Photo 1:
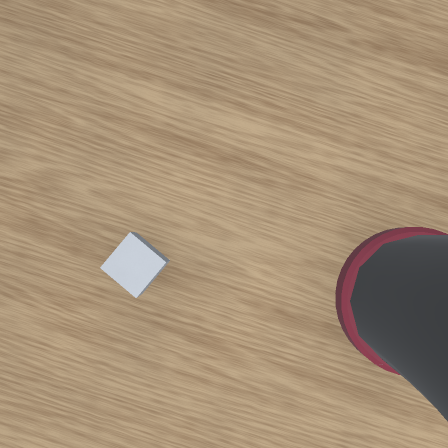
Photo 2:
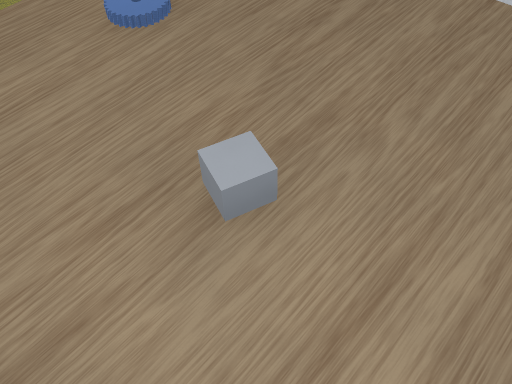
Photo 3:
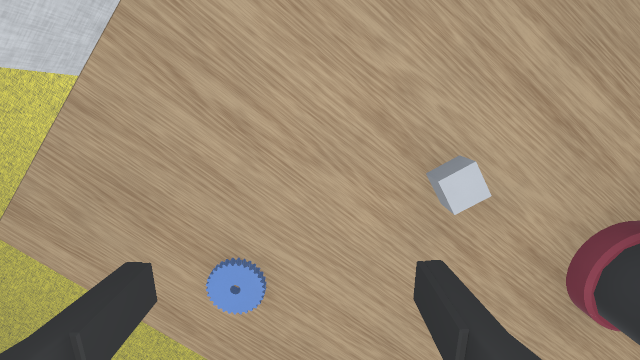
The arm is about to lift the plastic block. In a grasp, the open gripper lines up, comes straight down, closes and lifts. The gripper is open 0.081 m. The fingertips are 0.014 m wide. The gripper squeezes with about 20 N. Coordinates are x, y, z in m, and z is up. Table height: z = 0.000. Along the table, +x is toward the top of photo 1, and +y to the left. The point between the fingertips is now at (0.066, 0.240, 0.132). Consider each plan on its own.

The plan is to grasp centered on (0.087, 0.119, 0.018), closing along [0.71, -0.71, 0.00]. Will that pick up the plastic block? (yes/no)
no

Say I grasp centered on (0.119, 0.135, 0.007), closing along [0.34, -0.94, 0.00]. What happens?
A finger catches its edge, and pushes it aside.

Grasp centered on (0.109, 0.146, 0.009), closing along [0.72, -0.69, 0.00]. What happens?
It's held firmly, and lifts cleanly.

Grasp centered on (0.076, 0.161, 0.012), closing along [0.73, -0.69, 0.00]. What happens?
A finger hits the plastic block on the way in.

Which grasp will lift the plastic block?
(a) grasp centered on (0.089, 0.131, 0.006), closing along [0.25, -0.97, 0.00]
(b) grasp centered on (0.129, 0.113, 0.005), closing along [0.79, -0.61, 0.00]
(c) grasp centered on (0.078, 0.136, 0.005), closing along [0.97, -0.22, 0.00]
(c)
